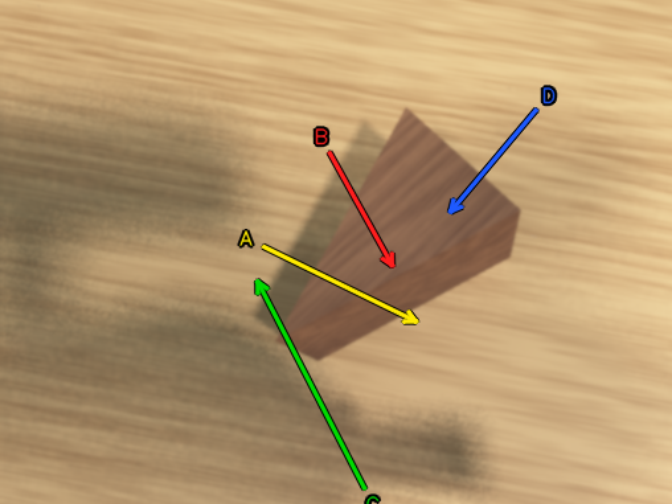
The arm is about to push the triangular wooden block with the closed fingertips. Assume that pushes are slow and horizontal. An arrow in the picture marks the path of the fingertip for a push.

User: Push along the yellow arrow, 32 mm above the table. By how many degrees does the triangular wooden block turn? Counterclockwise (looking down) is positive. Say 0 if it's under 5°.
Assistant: 55
